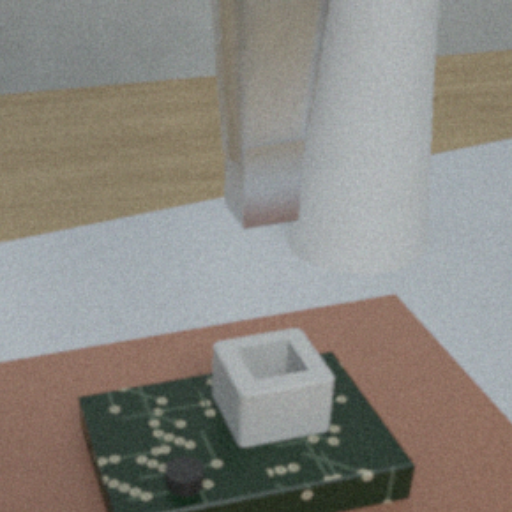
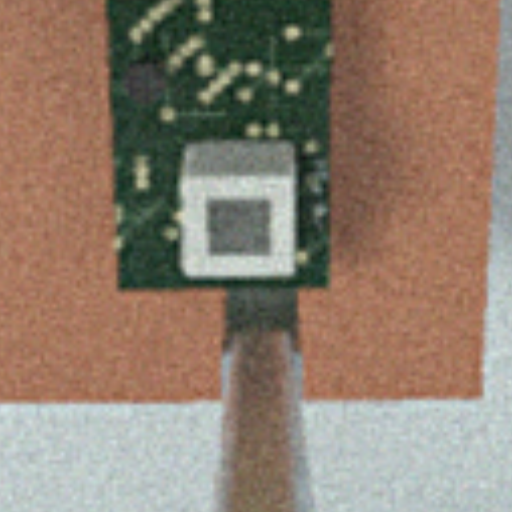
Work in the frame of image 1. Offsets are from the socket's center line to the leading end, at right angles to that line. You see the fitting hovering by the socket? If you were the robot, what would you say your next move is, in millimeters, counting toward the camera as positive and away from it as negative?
+2.6 mm
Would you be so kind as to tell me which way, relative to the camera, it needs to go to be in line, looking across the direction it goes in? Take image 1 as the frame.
Toward the camera
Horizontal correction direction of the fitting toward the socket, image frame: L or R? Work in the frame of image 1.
R
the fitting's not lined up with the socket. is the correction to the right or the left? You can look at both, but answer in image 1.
to the right
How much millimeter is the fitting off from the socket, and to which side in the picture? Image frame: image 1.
3.5 mm to the left
